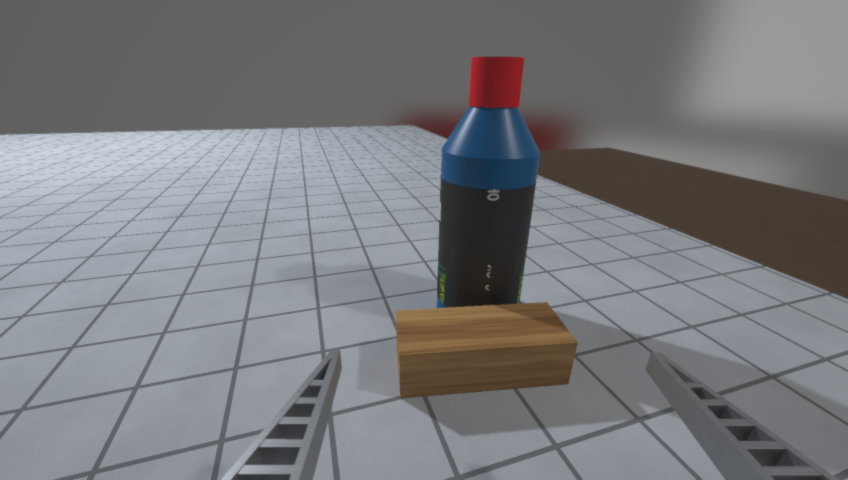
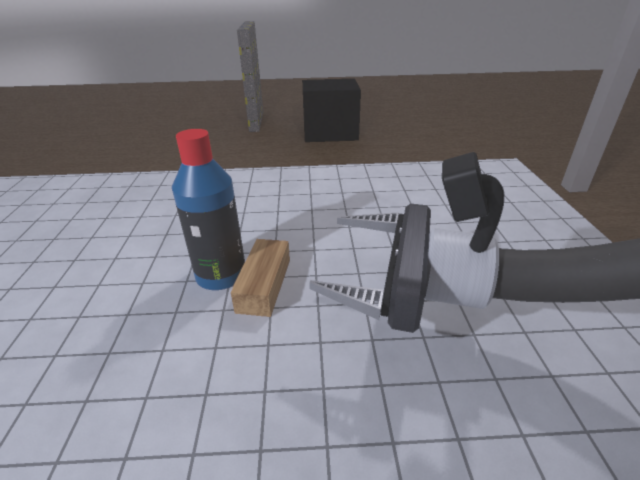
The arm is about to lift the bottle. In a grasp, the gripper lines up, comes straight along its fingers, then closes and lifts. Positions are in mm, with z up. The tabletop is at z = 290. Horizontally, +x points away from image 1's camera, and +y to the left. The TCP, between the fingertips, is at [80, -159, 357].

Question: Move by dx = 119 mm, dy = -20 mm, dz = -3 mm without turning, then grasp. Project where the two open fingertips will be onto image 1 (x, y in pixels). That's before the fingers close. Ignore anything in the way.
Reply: [412, 229] and [571, 231]

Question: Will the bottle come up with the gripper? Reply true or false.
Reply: true

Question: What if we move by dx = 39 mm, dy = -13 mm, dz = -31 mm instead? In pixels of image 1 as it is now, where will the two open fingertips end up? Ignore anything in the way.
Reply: [392, 352] and [611, 353]

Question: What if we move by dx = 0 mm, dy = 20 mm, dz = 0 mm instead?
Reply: [280, 358] and [588, 360]

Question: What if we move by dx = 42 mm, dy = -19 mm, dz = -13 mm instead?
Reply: [406, 315] and [631, 317]

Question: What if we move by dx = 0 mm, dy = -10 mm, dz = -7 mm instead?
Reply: [374, 376] and [673, 378]
